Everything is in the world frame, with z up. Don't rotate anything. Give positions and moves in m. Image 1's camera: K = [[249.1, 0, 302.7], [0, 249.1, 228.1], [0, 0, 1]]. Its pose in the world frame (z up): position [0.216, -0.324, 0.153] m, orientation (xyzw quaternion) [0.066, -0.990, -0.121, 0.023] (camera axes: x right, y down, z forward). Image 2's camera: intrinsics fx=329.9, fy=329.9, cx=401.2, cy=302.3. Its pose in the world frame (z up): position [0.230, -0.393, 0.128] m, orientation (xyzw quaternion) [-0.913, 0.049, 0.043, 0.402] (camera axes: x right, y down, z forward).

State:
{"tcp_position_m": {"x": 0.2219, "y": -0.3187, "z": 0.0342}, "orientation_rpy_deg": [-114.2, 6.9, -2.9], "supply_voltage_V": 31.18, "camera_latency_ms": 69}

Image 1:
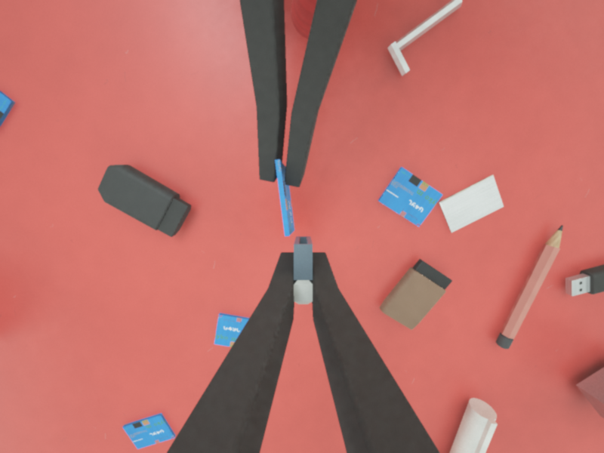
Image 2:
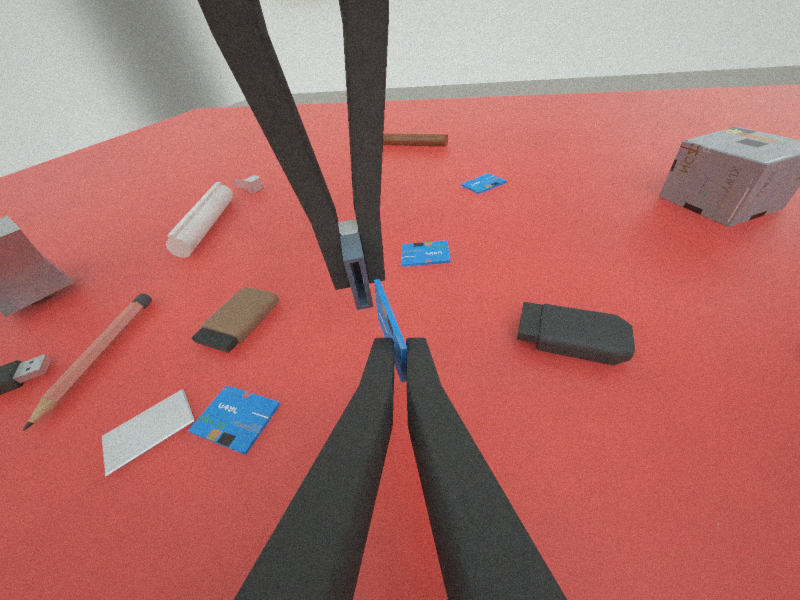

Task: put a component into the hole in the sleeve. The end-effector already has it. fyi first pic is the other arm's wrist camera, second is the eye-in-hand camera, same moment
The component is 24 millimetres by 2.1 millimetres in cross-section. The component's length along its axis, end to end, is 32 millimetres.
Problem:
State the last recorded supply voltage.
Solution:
31.18 V
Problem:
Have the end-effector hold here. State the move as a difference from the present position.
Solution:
{"x": 0.0000, "y": 0.0000, "z": 0.0000}
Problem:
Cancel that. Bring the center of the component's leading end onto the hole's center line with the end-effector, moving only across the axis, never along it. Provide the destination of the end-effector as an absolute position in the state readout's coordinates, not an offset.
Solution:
{"x": 0.2163, "y": -0.3208, "z": 0.0421}
